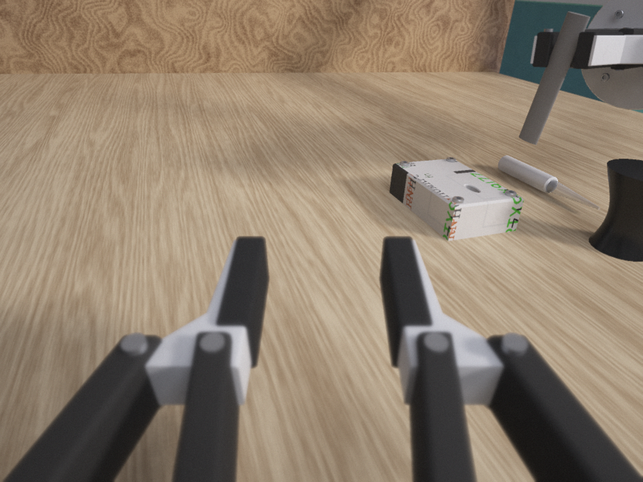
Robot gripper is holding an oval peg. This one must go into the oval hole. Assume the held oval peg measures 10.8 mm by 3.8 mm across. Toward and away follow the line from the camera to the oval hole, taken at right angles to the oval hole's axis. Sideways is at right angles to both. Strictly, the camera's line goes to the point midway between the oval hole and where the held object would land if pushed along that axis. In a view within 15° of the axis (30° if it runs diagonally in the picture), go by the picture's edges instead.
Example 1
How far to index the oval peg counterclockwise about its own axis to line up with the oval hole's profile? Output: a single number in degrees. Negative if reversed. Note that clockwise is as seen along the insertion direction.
-18
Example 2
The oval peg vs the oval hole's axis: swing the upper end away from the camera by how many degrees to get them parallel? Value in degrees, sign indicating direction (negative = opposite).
+5
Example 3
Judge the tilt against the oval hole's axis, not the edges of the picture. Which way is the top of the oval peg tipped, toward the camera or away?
toward
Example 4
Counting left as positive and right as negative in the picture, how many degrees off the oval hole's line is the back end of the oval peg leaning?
-7°
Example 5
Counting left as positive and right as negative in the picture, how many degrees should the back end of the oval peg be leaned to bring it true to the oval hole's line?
7°
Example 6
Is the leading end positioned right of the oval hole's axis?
yes
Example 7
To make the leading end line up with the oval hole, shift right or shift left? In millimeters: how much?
22.7 mm left
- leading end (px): [527, 140]
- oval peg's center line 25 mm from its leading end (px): [546, 94]
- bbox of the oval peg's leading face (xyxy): [518, 136, 536, 144]
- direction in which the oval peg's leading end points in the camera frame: [-0.12, 0.80, 0.58]
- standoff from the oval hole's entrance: 32.7 mm
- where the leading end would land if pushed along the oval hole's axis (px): [512, 197]
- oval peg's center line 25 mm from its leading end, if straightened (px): [540, 92]
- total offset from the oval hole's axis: 22.8 mm
